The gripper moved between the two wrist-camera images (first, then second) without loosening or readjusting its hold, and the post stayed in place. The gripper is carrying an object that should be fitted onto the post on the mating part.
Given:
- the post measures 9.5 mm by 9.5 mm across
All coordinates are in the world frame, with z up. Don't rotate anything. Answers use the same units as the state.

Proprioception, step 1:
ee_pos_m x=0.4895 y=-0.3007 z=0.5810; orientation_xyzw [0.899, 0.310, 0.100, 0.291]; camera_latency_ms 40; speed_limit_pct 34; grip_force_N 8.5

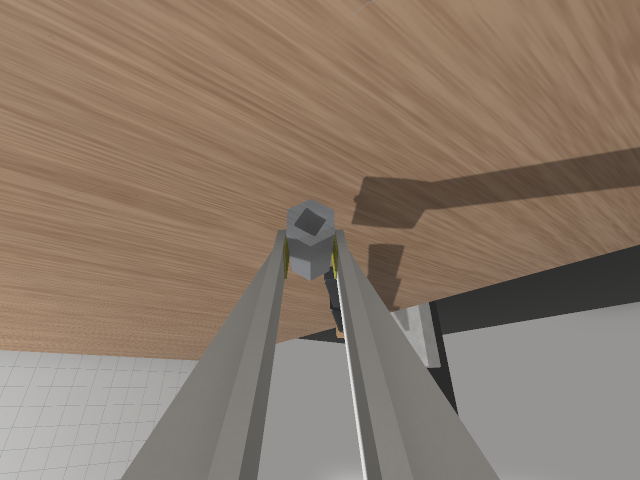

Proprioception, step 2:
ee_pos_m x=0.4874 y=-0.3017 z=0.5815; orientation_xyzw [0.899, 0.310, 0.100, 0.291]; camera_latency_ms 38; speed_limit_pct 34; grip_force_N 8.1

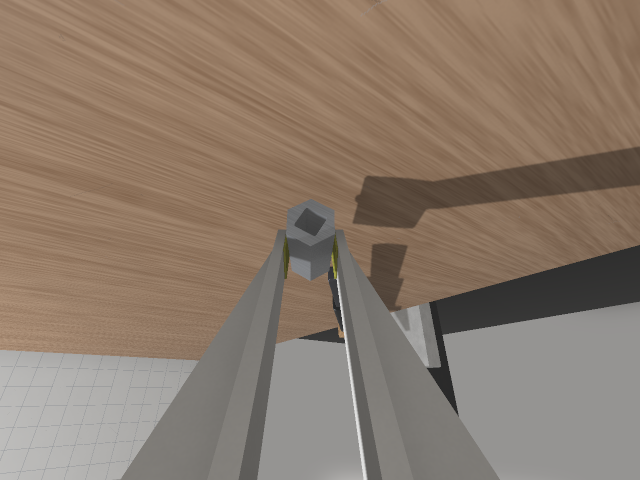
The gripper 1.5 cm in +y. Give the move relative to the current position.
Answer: x=0.0000 y=0.0150 z=0.0000
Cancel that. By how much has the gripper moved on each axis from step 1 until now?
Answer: x=-0.0021 y=-0.0010 z=0.0005
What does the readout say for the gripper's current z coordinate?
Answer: 0.5815
